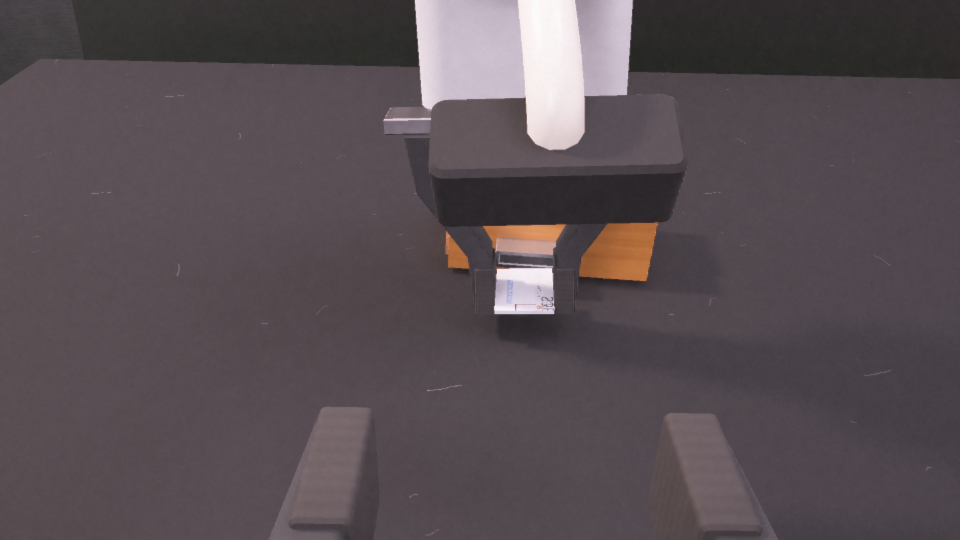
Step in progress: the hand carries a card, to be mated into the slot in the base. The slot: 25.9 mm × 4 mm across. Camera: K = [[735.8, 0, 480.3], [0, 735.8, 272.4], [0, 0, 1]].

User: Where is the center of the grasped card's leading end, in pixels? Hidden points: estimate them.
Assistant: [524, 270]
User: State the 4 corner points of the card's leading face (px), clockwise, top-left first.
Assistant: [497, 268], [551, 268], [551, 272], [497, 272]
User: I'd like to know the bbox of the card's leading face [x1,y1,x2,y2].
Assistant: [497, 268, 551, 272]
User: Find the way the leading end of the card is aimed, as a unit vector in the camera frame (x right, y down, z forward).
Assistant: [0.05, -0.52, 0.85]
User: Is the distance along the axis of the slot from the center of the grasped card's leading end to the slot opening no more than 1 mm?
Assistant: no
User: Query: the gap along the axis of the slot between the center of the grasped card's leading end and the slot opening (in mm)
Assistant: 9.0 mm
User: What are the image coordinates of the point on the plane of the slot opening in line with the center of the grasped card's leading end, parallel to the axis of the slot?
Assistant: [524, 260]
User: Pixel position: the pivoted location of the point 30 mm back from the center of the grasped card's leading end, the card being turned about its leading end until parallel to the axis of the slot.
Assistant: [524, 307]
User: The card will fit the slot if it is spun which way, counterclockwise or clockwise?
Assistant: clockwise
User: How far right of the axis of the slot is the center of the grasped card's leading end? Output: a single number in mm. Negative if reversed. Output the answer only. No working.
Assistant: -1.9
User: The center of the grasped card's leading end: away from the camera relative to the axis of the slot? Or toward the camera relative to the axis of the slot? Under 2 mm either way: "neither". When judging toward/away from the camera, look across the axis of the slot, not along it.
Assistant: neither
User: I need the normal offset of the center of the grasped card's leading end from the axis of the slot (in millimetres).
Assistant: 1.9 mm
